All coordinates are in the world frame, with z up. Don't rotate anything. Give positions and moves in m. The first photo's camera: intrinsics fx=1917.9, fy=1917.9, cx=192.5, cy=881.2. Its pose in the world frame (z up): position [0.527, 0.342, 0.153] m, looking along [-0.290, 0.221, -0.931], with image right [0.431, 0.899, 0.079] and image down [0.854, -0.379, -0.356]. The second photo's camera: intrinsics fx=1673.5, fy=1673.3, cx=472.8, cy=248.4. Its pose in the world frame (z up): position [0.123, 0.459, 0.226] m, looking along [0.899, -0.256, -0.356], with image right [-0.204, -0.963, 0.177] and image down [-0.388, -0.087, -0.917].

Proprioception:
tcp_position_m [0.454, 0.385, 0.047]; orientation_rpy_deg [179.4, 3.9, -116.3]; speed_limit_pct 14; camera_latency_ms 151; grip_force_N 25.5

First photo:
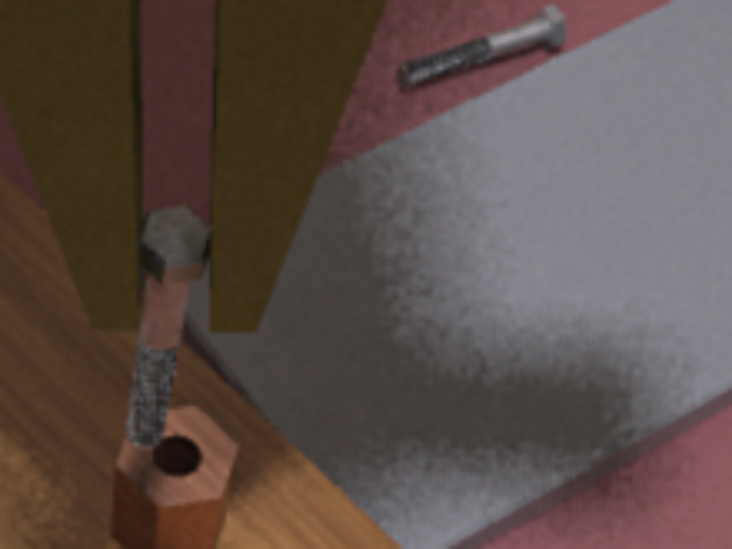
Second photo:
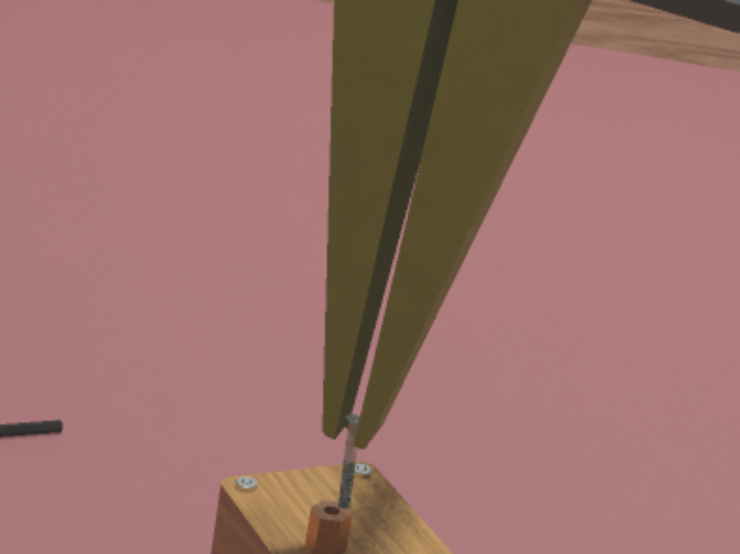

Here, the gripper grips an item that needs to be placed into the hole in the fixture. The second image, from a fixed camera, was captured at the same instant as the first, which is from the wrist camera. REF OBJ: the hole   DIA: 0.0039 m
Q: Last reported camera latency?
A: 151 ms
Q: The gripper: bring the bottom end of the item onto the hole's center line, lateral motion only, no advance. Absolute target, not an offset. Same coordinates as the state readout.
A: [0.456, 0.387, 0.047]
